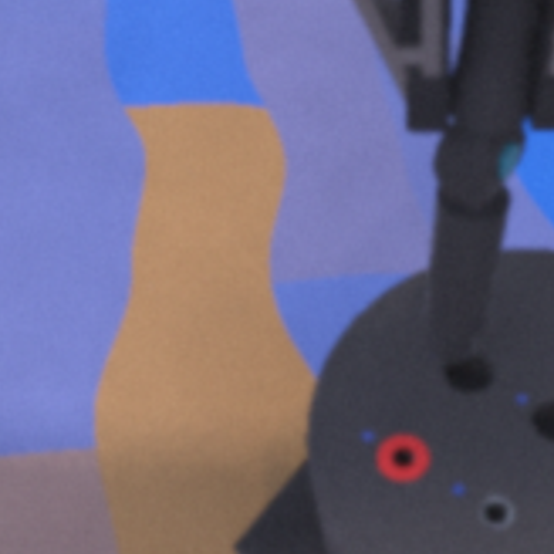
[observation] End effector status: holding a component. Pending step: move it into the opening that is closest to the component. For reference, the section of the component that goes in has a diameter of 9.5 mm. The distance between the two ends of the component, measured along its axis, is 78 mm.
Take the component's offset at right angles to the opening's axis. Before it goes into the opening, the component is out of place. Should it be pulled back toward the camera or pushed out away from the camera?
Pulled back
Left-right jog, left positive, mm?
-4.1 mm
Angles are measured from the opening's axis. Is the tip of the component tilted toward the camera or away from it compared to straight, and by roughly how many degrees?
Toward the camera, 5°
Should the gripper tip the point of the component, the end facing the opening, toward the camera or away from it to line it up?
Away from it
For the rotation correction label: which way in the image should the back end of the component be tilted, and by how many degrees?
Left, 2°
